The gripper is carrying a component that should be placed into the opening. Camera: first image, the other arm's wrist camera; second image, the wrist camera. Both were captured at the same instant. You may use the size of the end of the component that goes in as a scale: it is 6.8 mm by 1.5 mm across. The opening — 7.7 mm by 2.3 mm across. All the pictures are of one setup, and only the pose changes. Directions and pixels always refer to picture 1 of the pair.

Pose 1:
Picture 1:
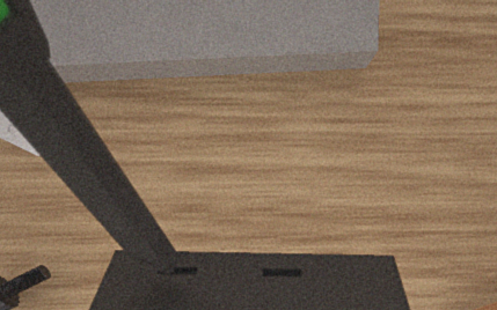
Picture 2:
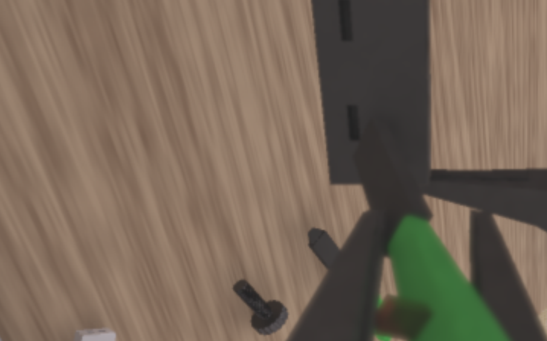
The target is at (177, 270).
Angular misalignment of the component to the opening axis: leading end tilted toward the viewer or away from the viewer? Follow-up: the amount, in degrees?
away, 14°
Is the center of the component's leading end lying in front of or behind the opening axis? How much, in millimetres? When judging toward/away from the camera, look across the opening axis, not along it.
in front, 2.3 mm

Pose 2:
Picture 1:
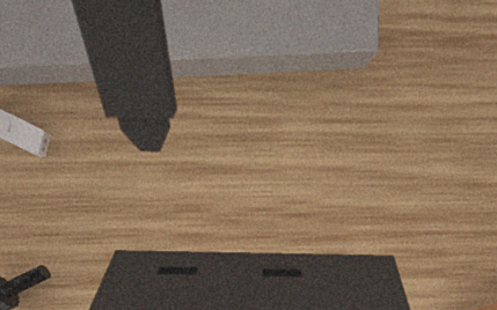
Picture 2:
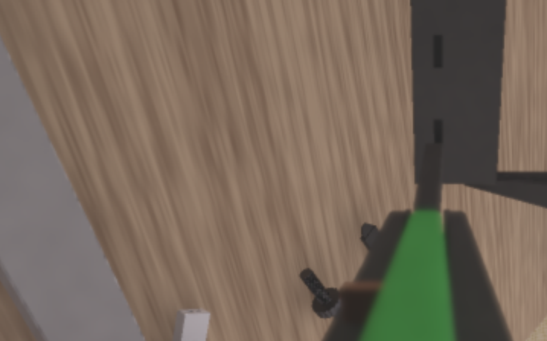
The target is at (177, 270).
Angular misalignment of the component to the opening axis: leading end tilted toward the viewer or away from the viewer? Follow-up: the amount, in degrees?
0°
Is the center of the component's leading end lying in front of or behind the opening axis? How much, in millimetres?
behind, 0.1 mm

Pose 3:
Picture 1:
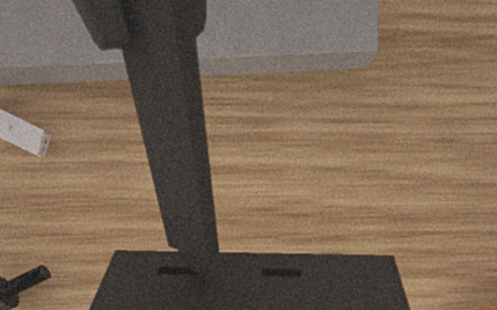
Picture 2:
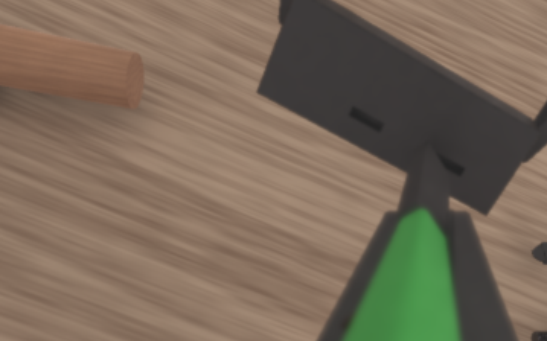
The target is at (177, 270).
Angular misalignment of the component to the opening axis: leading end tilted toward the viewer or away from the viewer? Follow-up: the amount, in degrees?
0°
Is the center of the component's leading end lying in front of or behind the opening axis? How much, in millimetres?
in front, 1.1 mm

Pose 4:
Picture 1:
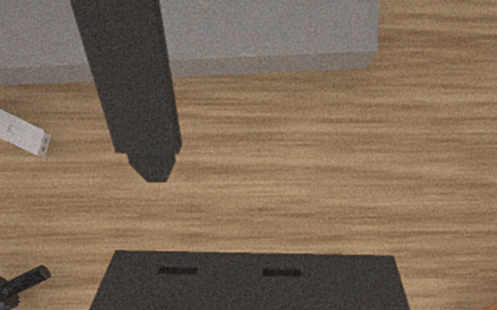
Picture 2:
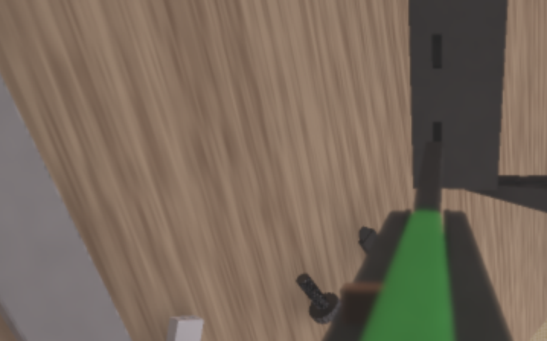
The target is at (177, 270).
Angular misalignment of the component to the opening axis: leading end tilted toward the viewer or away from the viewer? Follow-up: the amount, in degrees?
0°
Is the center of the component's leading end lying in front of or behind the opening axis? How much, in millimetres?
0.0 mm

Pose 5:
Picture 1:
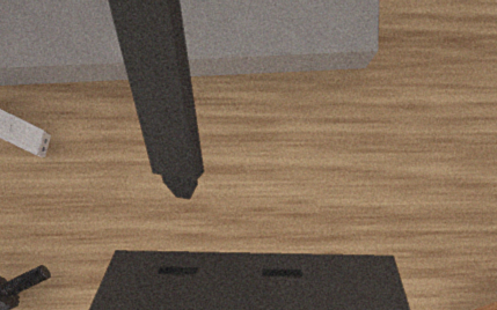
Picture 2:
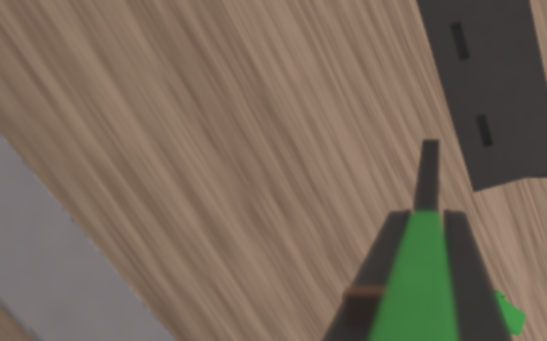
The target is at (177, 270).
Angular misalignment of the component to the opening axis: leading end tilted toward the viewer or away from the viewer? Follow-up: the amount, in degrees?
0°
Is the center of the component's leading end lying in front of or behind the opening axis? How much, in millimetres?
behind, 11.9 mm
